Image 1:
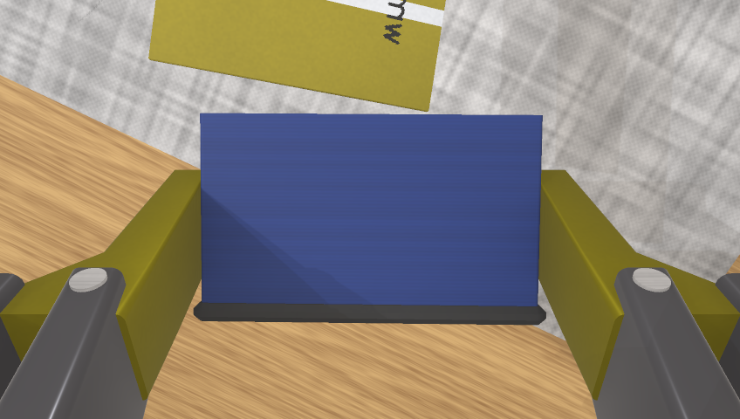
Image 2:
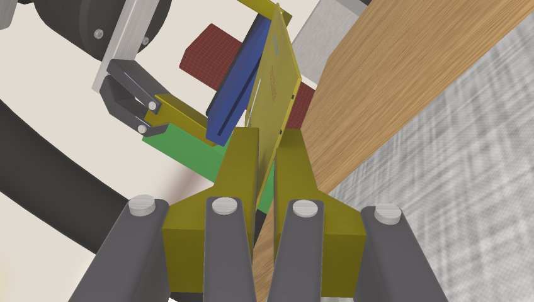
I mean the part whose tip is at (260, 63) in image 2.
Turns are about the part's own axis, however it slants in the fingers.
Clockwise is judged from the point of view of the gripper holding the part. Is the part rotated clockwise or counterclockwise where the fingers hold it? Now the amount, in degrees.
Clockwise, 14.1°

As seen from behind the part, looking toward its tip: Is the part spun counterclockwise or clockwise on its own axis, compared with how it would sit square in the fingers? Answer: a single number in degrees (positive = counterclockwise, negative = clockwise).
-14.1

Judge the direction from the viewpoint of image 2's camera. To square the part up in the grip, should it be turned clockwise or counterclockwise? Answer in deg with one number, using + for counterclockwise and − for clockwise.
+14.1

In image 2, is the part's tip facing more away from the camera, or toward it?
Away
